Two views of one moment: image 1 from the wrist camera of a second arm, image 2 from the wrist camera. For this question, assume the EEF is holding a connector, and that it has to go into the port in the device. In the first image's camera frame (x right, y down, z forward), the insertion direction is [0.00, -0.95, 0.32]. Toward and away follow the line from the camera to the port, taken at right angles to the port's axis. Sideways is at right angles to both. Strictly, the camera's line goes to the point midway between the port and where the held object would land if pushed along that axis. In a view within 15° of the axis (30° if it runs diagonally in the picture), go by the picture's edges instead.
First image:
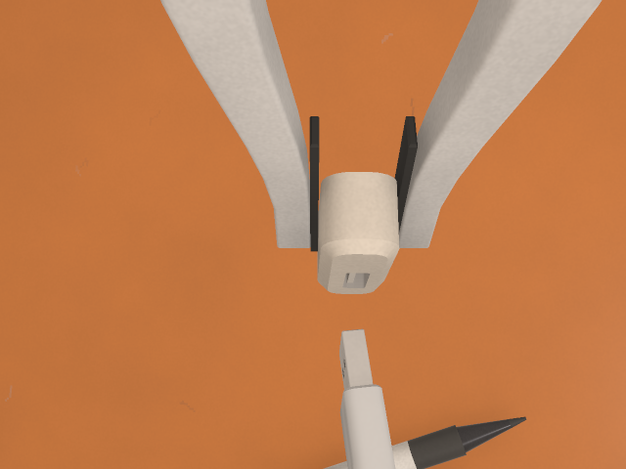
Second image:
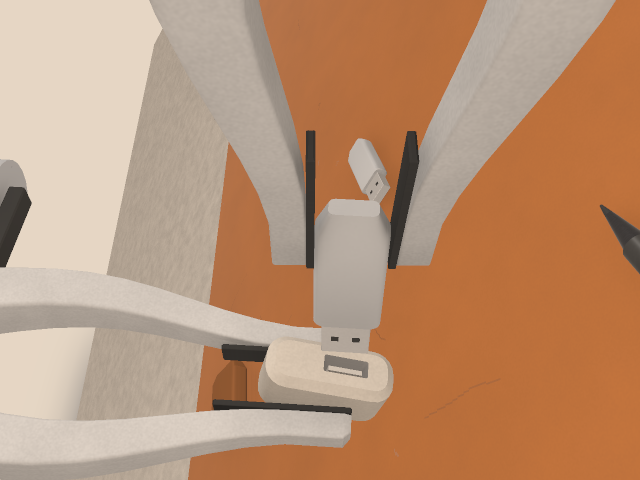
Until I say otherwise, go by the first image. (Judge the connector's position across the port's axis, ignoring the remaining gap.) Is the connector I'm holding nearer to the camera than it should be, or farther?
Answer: It's nearer than it should be.
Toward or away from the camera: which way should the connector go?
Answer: Away from the camera
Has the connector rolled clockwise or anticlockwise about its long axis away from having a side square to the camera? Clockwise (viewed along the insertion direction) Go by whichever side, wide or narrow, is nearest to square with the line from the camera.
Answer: clockwise
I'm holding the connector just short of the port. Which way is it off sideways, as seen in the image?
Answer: Left.
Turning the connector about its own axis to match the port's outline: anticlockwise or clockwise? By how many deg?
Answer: 0°
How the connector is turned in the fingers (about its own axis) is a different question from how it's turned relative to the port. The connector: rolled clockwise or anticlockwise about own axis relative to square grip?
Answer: clockwise
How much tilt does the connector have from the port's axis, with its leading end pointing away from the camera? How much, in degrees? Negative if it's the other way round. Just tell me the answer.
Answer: +12
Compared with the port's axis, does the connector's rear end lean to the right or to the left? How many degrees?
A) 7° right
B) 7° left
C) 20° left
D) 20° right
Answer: A
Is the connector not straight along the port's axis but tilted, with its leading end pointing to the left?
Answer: yes
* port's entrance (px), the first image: (355, 280)
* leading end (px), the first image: (351, 341)
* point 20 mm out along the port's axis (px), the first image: (357, 374)
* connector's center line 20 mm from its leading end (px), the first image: (366, 439)
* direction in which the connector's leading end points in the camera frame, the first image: [-0.11, -0.85, 0.52]
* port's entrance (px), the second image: (346, 366)
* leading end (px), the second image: (344, 345)
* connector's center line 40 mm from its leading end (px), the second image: (352, 236)
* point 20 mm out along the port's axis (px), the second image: (366, 331)
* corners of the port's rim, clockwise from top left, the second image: (324, 354), (368, 362), (367, 378), (323, 370)
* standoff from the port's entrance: 14 mm
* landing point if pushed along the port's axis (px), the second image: (332, 368)
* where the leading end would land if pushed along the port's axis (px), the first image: (350, 276)
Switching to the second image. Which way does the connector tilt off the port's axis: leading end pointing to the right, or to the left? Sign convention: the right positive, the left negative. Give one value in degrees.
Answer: +14
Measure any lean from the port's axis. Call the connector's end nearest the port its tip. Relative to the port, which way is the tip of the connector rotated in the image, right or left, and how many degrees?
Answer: Right, 14 degrees
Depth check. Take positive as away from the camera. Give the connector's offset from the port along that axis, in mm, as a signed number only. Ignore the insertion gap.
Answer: -3
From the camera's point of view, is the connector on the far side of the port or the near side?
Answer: The near side
